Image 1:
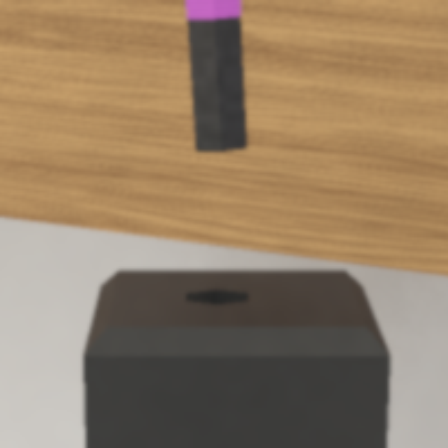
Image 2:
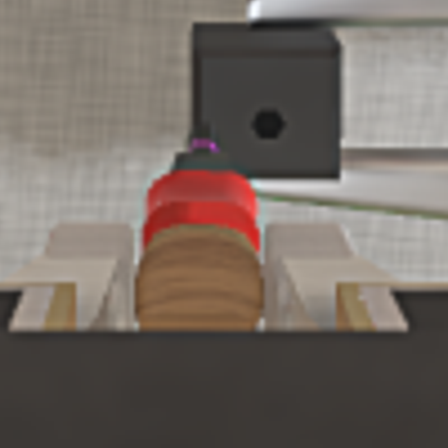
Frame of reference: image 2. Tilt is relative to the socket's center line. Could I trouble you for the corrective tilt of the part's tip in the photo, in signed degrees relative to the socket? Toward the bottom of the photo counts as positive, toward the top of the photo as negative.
+4°

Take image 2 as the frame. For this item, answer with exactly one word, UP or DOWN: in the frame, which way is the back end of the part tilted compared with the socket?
DOWN

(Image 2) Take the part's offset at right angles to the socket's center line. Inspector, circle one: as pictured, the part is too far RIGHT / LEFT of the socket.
Left

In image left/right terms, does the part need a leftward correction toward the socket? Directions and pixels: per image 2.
No
